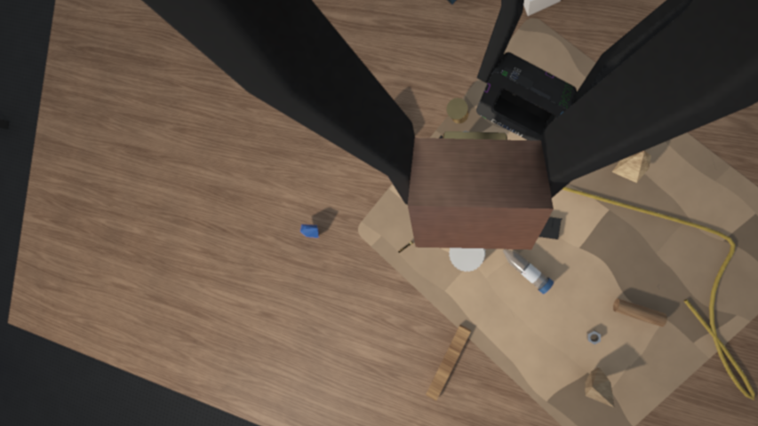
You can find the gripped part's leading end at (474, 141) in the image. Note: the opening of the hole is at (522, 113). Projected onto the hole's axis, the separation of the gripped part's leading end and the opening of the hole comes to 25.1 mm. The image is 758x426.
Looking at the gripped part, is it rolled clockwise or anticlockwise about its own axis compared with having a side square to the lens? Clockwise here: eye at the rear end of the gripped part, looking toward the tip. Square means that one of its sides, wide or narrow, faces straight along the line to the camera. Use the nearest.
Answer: Clockwise
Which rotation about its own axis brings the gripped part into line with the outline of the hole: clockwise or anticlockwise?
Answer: Clockwise
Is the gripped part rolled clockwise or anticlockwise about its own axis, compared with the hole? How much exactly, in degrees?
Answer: Anticlockwise, 15°
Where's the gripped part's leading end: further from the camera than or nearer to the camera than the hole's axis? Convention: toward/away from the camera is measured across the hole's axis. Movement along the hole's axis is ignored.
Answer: Further
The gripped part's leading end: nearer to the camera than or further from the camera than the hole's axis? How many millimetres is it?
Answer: Further, 6.0 mm
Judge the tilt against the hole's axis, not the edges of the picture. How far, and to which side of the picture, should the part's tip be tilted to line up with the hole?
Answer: 21° to the right
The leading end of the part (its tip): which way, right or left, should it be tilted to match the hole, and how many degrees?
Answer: Right, 21°
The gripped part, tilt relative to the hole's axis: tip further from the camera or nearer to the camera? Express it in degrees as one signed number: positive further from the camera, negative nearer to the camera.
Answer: -3
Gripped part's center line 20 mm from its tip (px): (475, 178)
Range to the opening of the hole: 15.3 cm
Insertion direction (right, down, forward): [0.35, -0.73, 0.59]
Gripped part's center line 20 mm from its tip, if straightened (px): (458, 171)
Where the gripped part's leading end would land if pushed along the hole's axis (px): (490, 111)
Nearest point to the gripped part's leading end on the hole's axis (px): (509, 145)
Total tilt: 21°
